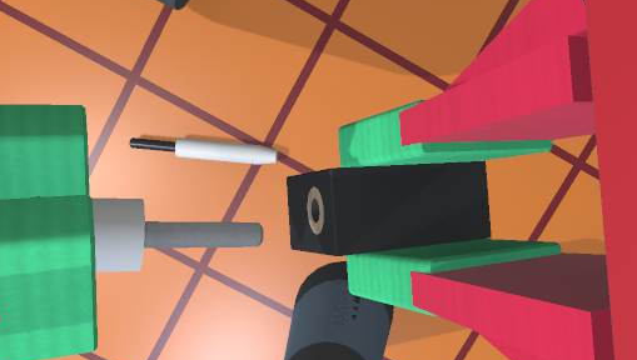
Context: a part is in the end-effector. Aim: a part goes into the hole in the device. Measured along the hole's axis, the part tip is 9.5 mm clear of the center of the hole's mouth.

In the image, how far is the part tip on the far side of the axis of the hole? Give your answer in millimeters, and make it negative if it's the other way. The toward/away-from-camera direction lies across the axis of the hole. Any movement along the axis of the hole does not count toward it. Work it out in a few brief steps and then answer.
Tip at (261, 234), hole at (315, 210)
Gap along the axis ≈ 9.5 mm
Pushed straight in, it lands at (317, 229)
Its miss has a component of 0.2 px nearer to the camera
Scale that way ≈ 1.95 px/mm
Offset = 0.2 / 1.95 = 0.1 mm
Final answer: -0.1
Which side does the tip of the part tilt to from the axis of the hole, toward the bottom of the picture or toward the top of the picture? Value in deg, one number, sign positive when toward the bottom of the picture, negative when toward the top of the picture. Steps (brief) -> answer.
Tip at (261, 234)
20 mm back along its center line: (126, 234)
If it were straight, that would be at (125, 247)
The difference has a component of 12.8 px toward the top of the picture
At about 6.79 px/mm, that's 12.8 / 6.79 = 1.9 mm
Its rear end leans asin(1.9 / 20) = 5° that way, so its tip points toward the bottom of the picture
Final answer: 5
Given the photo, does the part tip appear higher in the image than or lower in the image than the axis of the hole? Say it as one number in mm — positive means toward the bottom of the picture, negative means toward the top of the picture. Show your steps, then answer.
Tip at (261, 234), hole at (315, 210)
Gap along the axis ≈ 9.5 mm
Pushed straight in, it lands at (317, 229)
Its miss has a component of 18.8 px toward the bottom of the picture
Scale that way ≈ 5.86 px/mm
Offset = 18.8 / 5.86 = 3.2 mm
Final answer: 3.2
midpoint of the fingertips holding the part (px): (91, 226)
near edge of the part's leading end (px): (263, 234)
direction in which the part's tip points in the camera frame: [0.87, 0.05, 0.49]
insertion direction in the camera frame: [0.87, -0.04, 0.49]
